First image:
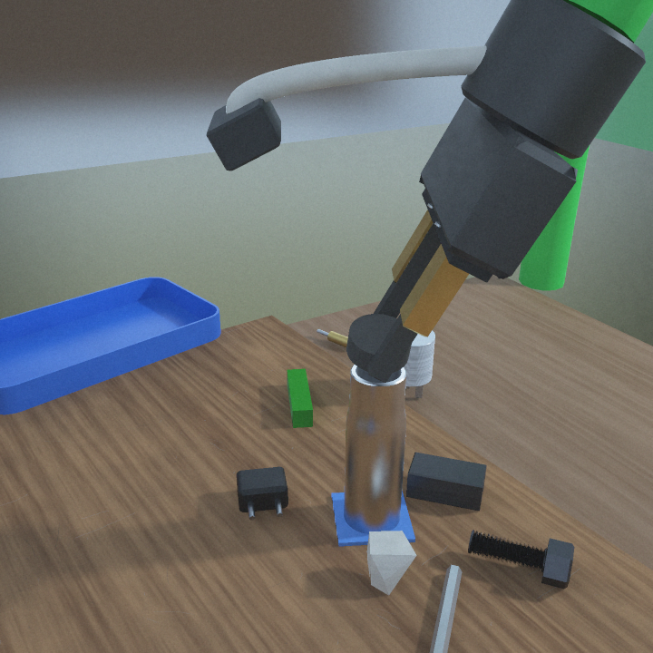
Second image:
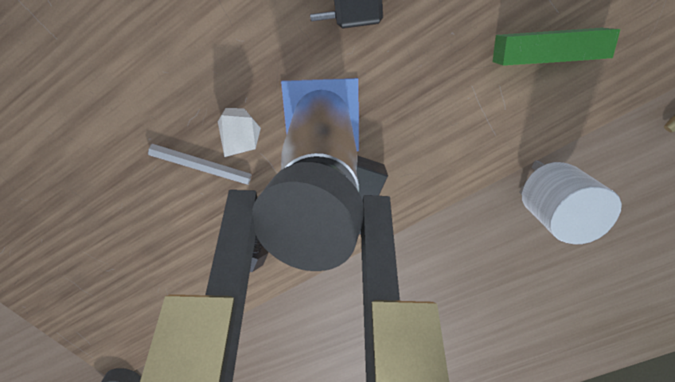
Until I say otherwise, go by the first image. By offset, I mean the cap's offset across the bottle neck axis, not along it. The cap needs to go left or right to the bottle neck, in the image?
Right

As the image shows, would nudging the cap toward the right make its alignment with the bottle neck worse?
No

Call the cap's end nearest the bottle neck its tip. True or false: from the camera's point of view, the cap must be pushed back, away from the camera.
True

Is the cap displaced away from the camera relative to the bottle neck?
No

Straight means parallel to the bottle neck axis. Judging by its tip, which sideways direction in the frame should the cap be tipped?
Right

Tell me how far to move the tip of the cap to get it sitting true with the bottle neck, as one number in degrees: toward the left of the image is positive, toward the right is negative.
-6°

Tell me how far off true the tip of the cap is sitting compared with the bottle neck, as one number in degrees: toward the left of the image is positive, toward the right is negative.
6°

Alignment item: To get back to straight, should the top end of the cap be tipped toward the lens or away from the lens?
The top end should be tipped 14° away from the lens.
